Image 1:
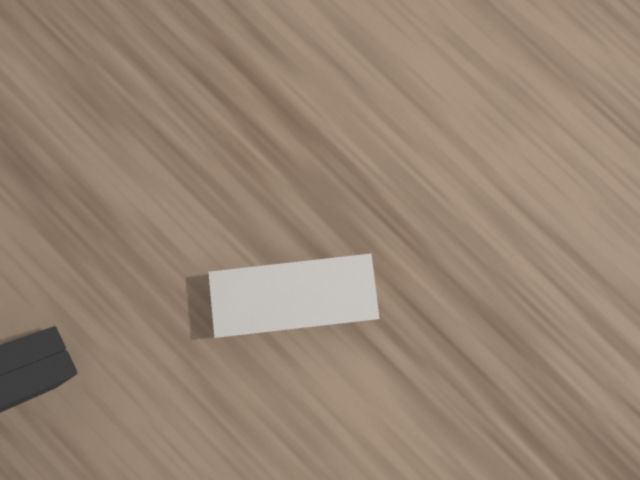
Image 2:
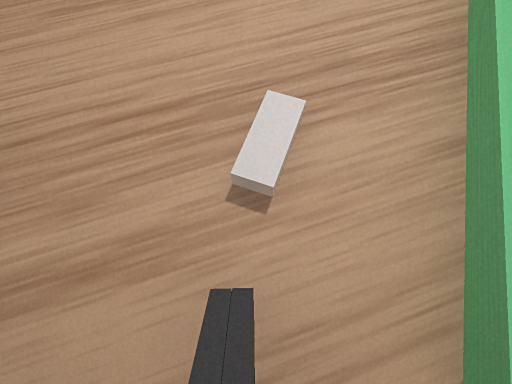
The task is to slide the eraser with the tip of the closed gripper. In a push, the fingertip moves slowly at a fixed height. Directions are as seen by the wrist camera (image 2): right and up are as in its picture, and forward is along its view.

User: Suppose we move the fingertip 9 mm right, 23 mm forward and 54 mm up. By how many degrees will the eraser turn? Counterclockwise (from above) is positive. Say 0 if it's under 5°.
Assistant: 0
